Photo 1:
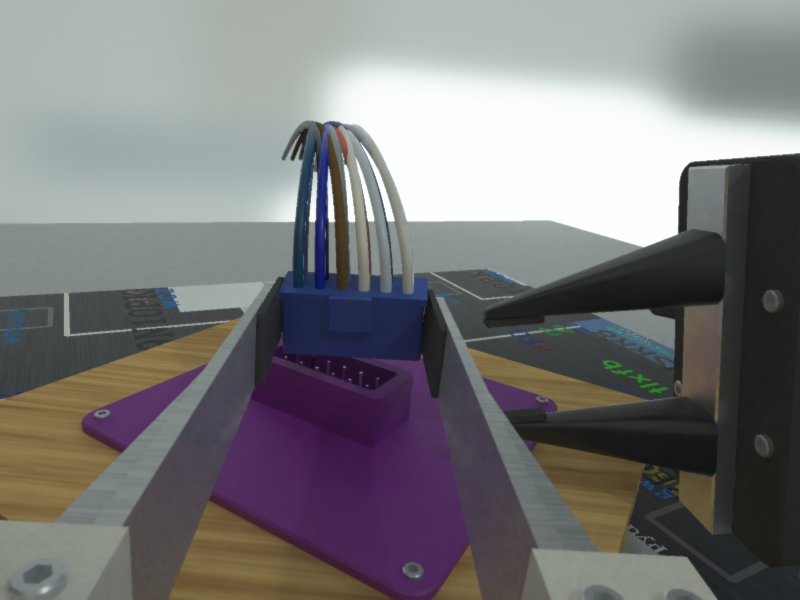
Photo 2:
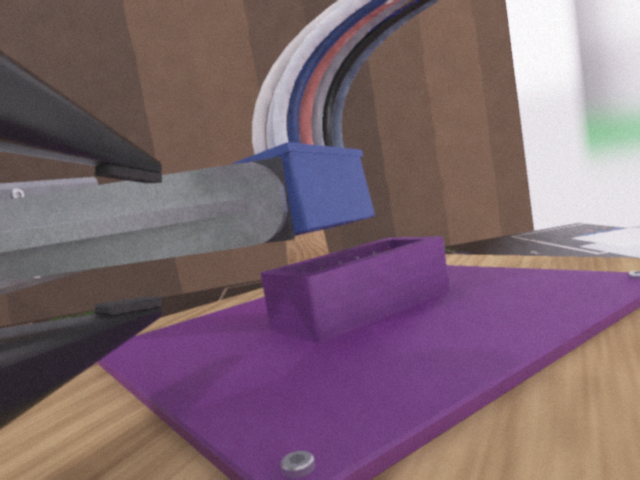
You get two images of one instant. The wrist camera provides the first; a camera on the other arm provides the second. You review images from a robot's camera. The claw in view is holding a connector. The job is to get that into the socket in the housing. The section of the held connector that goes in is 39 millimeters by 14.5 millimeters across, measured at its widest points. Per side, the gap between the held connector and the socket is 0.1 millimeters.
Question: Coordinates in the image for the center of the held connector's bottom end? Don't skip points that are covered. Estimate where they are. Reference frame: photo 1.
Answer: x=354, y=345
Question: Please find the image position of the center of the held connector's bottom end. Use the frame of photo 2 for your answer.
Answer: x=323, y=228
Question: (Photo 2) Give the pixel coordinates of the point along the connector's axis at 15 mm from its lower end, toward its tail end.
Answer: x=308, y=171
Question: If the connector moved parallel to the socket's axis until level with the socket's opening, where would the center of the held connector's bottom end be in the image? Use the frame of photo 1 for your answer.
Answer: x=352, y=371
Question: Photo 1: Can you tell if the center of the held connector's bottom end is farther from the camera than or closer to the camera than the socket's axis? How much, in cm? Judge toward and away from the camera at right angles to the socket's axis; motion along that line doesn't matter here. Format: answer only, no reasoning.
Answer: closer, 0.5 cm
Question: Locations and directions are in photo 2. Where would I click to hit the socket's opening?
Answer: x=354, y=254
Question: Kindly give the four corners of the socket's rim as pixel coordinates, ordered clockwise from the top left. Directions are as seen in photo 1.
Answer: x=265, y=352, x=295, y=339, x=399, y=373, x=373, y=391
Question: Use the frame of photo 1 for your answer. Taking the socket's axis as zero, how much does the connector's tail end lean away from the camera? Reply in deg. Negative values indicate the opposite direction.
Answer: -7
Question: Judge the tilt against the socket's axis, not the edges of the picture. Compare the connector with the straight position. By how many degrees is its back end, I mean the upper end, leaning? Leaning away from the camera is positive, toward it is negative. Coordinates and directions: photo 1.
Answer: -7°
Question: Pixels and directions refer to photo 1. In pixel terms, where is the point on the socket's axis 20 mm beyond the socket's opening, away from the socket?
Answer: x=335, y=300
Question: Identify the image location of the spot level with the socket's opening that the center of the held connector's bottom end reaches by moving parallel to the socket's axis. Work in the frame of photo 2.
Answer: x=328, y=261
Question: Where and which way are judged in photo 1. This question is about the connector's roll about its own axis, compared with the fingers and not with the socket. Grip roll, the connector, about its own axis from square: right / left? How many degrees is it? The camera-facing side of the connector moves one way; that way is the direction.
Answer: left, 5°
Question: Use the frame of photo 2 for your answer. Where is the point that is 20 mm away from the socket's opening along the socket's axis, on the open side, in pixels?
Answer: x=342, y=179
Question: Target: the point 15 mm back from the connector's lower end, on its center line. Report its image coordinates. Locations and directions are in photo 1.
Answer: x=354, y=298
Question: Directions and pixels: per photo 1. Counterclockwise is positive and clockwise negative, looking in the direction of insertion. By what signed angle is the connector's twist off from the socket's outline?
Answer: +27°
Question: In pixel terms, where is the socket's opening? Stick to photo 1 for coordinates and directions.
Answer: x=331, y=362
